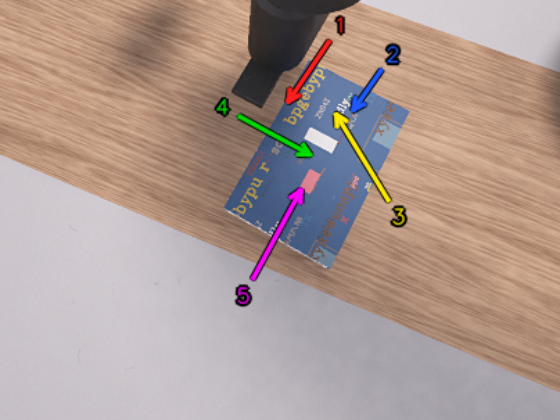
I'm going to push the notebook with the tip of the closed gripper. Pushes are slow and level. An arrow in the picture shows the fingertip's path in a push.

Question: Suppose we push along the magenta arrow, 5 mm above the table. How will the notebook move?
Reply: It slides along with almost no turn.

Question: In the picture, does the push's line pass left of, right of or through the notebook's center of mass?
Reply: Through it

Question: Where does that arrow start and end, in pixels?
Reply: From (253, 278) to (300, 190)
